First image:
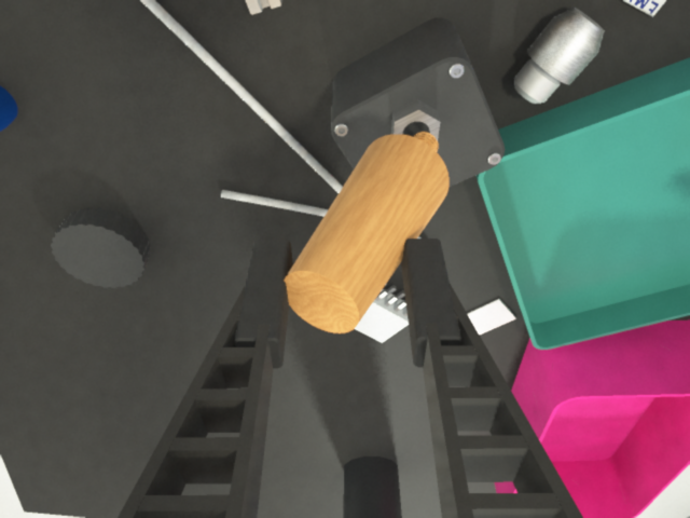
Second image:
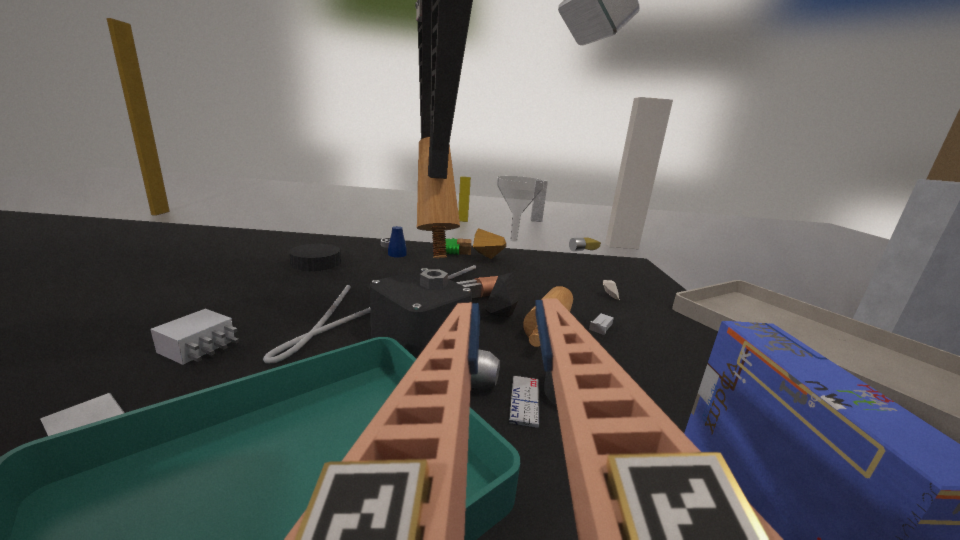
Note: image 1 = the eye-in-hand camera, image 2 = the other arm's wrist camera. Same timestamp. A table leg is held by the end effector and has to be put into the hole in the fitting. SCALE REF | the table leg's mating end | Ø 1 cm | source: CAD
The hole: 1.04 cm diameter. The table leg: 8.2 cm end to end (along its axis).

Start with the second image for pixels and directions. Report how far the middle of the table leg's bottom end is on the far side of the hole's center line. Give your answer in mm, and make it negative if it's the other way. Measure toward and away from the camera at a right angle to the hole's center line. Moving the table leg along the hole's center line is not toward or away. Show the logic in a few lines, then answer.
The second image: tip at (440, 257), hole at (434, 273)
The first image: tip at (425, 143), hole at (416, 133)
Let g be the gap along the axis, d the offset away from the second image's camera, and s the offset to the right in the second image
s ≈ 3.6 mm
In the second image it looks 11.4 mm out along the axis: 0.93 g + 0.36 d = 11.4
In the first image it looks 2.5 mm across the axis (right is positive): -0.9 d + 0.43 s = 2.5
Solving: g = 12.7 mm, d = -1.1 mm
Answer: -1.1
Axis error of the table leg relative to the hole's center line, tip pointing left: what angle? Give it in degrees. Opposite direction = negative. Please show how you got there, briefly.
Tip at (440, 257)
50 mm back along its center line: (436, 186)
If it were straight, that would be at (443, 184)
The difference has a component of 6.7 px left
At about 1.49 px/mm, that's 6.7 / 1.49 = 4.5 mm
Its back end leans asin(4.5 / 50) = 5° that way, so its tip points right
Answer: -5
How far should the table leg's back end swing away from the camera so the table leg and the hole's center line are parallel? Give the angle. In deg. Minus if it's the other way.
-25
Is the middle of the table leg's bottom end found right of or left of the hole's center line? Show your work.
Tip at (440, 257), hole at (434, 273)
Gap along the axis ≈ 12.6 mm
Pushed straight in, it lands at (439, 274)
Its miss has a component of 5.2 px right
Scale that way ≈ 1.42 px/mm
Offset = 5.2 / 1.42 = 3.7 mm
Answer: right
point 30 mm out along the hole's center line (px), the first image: (425, 180)
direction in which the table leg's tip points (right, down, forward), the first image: [0.43, -0.64, 0.64]
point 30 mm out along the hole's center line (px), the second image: (435, 232)
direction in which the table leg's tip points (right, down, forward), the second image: [0.06, 1.00, -0.07]
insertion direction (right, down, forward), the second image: [-0.08, 0.93, 0.35]
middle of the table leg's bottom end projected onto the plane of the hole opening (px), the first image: (421, 125)
